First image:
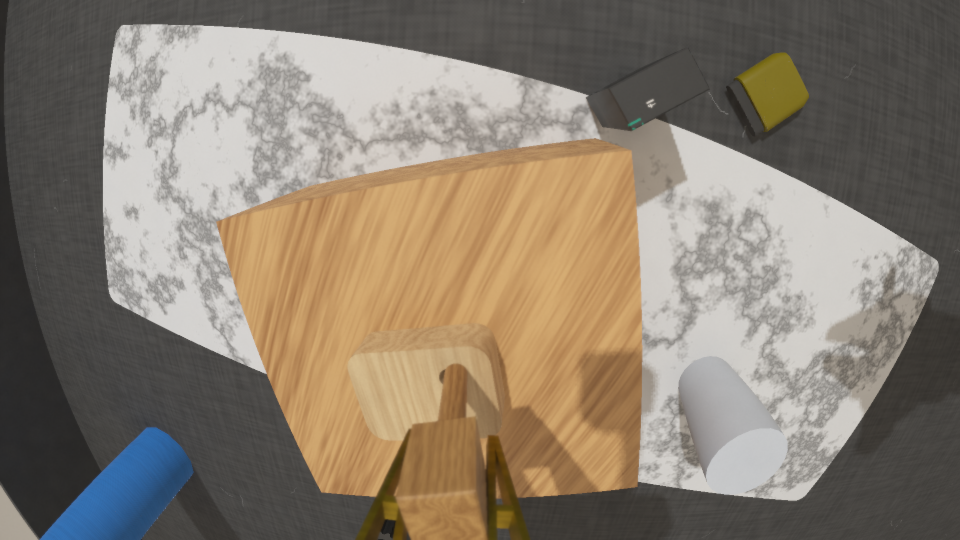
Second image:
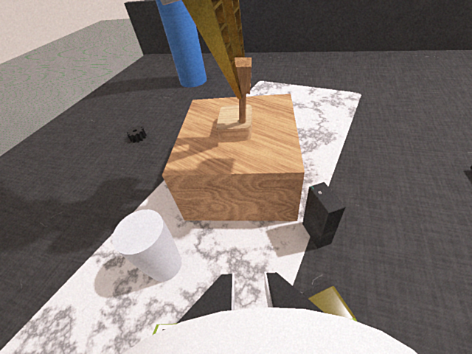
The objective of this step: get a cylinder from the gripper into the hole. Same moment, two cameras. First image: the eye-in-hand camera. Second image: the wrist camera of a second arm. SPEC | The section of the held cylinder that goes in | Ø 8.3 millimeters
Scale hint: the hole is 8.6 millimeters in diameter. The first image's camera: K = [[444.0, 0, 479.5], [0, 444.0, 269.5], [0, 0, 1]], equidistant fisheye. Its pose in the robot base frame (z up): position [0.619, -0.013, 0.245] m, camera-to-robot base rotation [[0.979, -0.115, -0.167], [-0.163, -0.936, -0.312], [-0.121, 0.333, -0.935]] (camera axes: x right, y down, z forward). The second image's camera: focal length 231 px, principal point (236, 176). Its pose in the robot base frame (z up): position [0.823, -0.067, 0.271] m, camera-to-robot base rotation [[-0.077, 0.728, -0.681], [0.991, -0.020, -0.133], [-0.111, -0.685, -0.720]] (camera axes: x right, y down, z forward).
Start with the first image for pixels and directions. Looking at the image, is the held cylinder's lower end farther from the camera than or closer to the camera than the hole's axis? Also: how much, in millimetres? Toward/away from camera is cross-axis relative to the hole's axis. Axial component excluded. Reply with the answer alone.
closer, 3.7 mm

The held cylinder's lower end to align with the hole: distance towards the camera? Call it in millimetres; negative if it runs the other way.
-3.7

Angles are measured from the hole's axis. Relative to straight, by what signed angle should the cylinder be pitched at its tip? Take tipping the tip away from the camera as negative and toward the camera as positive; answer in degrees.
+9°

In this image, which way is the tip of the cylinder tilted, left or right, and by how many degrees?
Left, 5 degrees

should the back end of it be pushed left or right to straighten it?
left
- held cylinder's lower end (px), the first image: (456, 373)
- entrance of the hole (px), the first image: (450, 378)
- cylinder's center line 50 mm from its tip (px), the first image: (448, 456)
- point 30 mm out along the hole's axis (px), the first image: (433, 430)
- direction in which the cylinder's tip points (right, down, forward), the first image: [-0.01, -0.22, 0.98]
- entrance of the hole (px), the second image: (240, 121)
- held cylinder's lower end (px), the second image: (242, 121)
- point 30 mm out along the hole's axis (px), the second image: (238, 98)
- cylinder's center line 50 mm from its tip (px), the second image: (242, 84)
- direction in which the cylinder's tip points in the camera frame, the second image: [0.02, 0.57, 0.82]
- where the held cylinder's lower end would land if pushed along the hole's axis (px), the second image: (242, 122)
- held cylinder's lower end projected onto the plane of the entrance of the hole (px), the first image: (456, 371)

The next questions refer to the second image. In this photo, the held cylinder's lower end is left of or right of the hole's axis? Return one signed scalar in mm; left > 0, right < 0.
-2.3

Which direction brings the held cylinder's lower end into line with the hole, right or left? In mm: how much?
left, 2.3 mm
